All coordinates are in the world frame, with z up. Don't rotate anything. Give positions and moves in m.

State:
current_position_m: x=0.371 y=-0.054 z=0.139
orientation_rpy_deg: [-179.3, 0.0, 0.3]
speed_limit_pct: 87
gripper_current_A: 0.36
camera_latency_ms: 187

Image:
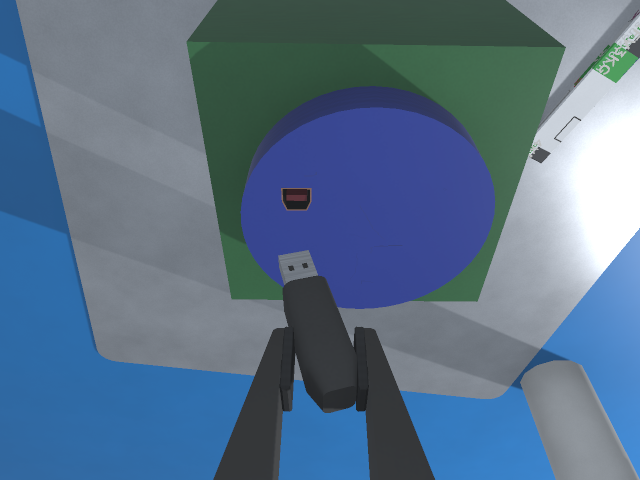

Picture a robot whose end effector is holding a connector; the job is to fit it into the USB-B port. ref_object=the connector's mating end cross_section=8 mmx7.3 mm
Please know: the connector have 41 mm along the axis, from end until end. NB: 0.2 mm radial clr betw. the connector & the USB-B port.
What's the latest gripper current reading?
0.36 A
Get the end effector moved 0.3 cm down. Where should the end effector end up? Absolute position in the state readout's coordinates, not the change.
x=0.371 y=-0.054 z=0.136
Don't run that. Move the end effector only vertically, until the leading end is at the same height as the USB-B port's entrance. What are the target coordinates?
x=0.371 y=-0.054 z=0.111
